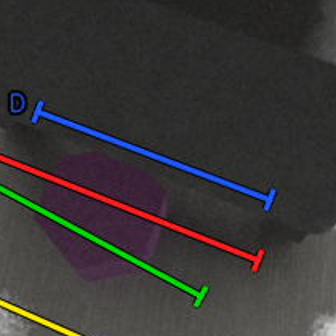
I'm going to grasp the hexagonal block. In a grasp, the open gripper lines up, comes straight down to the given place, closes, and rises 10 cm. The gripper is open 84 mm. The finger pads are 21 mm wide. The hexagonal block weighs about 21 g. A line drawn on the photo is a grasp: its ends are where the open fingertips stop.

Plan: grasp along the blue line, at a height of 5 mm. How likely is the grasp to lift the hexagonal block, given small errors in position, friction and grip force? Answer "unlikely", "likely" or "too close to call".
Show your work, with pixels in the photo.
Open fingertips: (37, 111) and (269, 199)
Way in: clear.
The fingers overlap it by 18 mm from their tips.
They only catch its edge, so the first finger pushes it aside.
Answer: unlikely
